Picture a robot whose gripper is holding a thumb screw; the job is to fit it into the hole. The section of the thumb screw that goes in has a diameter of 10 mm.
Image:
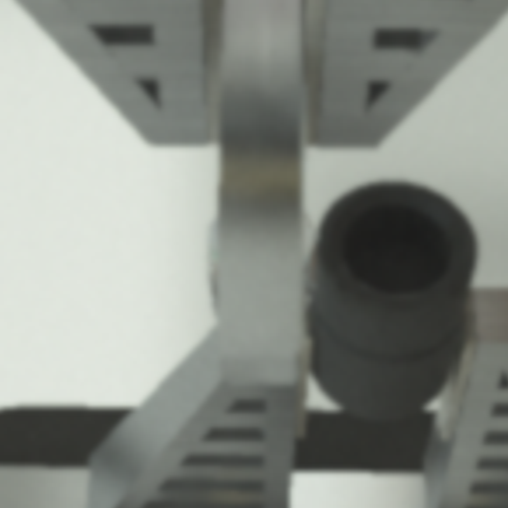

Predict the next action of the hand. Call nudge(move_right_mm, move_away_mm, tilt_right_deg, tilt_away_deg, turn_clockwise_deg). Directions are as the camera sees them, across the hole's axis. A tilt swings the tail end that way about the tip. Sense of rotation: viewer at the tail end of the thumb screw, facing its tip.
nudge(12.9, 8.4, 0, 1, 0)
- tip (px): [261, 298]
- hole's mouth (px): [398, 241]
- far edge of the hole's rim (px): [400, 197]
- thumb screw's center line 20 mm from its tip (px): [262, 169]
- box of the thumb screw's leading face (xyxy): [211, 258, 310, 340]
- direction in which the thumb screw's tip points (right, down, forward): [0.00, 0.48, 0.87]
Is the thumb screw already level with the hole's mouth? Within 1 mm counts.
yes
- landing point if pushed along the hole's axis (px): [261, 299]
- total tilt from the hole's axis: 0.5 degrees
